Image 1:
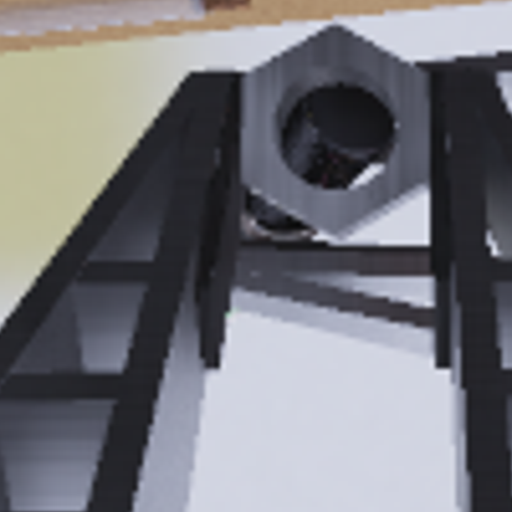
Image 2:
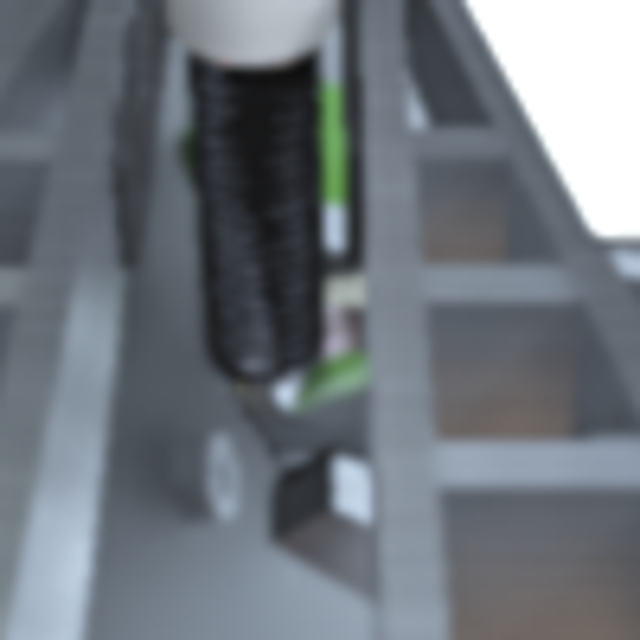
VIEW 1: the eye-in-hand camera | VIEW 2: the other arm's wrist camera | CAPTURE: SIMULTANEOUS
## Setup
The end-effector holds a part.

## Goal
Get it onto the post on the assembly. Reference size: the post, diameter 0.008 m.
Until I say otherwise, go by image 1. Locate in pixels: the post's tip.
(356, 106)
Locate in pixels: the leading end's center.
(339, 140)
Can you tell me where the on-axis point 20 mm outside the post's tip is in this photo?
(439, 5)
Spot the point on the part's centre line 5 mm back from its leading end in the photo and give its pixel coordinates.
(336, 130)
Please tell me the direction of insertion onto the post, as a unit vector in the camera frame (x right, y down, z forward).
[-0.30, 0.33, 0.89]
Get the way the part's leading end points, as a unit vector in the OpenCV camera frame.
[0.00, 0.17, 0.99]
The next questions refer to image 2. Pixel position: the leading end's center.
(334, 362)
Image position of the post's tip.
(266, 345)
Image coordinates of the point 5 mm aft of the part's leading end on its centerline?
(348, 397)
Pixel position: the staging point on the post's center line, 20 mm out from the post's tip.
(274, 559)
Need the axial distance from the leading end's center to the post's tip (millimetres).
4.0 mm
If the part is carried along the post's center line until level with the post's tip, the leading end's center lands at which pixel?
(334, 317)
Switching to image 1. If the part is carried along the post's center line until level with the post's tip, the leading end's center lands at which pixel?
(326, 157)
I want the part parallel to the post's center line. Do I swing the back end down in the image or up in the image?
up
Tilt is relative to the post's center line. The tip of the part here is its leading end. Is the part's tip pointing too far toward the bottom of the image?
No
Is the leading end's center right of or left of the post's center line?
left
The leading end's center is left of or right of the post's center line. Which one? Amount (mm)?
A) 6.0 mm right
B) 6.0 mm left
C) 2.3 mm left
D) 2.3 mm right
C
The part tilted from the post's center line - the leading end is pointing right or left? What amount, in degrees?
right, 17 degrees
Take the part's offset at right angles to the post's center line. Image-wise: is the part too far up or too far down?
Too far down
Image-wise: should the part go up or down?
Up
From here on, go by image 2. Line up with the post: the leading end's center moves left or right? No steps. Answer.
left
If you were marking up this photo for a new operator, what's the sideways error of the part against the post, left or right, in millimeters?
Right, 4.3 mm
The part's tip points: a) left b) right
a
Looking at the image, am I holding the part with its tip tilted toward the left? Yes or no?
Yes
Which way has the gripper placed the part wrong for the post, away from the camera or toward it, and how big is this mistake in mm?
Away from the camera, 2.3 mm.
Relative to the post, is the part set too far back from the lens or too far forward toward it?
Too far back from the lens, 2.3 mm.
